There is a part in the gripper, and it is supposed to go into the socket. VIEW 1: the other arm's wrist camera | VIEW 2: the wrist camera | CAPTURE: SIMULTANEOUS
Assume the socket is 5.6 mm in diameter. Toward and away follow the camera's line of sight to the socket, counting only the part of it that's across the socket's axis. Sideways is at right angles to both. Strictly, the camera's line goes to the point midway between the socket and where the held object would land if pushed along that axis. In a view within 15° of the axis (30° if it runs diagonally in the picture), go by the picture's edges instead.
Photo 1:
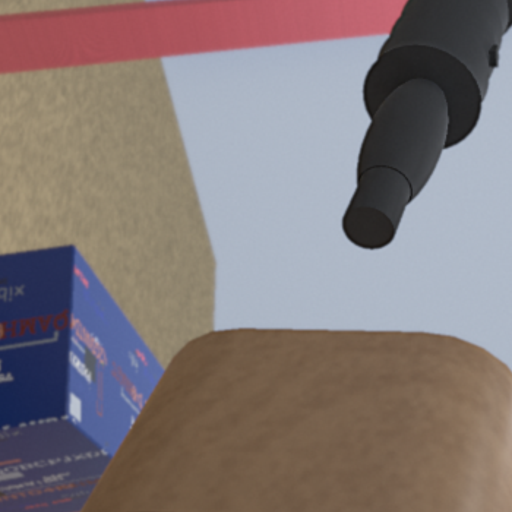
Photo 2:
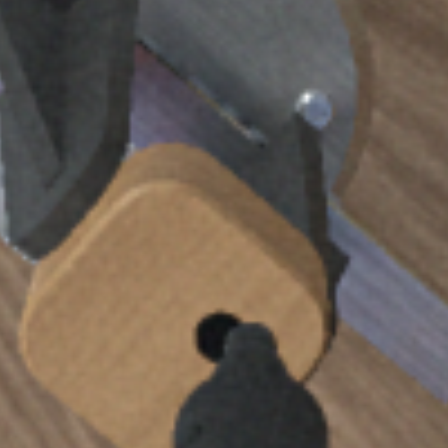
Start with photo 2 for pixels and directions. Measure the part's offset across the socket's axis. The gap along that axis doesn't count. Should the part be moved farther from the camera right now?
Yes
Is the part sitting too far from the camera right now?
No
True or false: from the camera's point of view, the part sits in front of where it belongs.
True
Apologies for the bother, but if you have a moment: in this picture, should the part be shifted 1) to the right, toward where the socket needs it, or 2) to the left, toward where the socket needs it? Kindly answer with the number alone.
2
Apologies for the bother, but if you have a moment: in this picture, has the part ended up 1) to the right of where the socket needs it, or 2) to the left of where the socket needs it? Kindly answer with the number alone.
1
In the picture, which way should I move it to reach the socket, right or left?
left
